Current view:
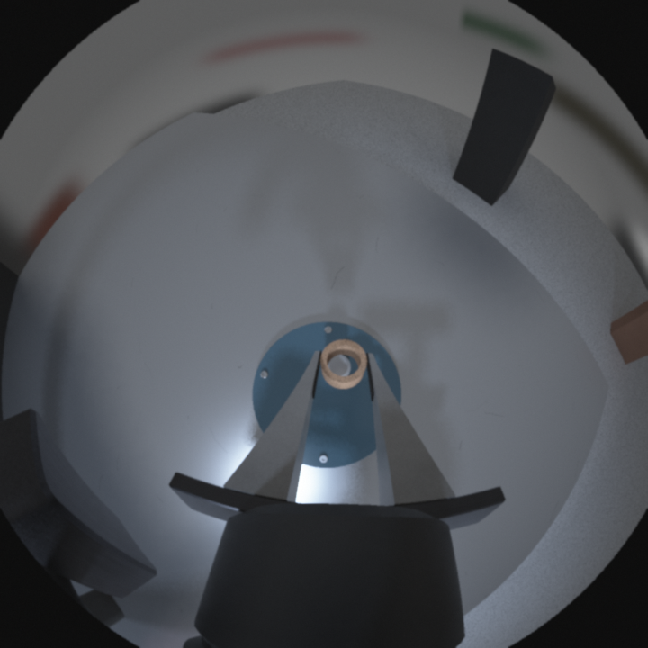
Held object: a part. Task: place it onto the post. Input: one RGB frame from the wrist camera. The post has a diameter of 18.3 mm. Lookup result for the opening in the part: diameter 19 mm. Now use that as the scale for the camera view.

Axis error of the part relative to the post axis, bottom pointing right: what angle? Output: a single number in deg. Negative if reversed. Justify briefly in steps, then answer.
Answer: Bottom at (343, 368)
10 mm back along its center line: (343, 362)
If it were straight, that would be at (343, 365)
The difference has a component of 0.1 px right
At about 1.75 px/mm, that's 0.1 / 1.75 = 0.1 mm
Its top leans asin(0.1 / 10) = 1° that way, so its bottom points left
Final answer: -1
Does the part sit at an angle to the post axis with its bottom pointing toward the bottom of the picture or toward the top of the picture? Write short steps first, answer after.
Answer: Bottom at (343, 368)
10 mm back along its center line: (343, 362)
If it were straight, that would be at (343, 365)
The difference has a component of 2.7 px toward the top of the picture
At about 1.71 px/mm, that's 2.7 / 1.71 = 1.6 mm
Its top leans asin(1.6 / 10) = 9° that way, so its bottom points toward the bottom of the picture
Final answer: Down
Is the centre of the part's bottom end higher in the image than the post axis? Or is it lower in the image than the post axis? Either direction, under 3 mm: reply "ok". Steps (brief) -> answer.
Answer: Bottom at (343, 368), post at (337, 366)
Gap along the axis ≈ 14.7 mm
Pushed straight on, it lands at (342, 372)
Its miss has a component of 6.4 px toward the bottom of the picture
Scale that way ≈ 1.45 px/mm
Offset = 6.4 / 1.45 = 4.4 mm
Final answer: Lower
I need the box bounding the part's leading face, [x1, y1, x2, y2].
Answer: [321, 349, 364, 389]
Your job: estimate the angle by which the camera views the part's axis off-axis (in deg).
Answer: 20
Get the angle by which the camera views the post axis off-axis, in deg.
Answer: 11
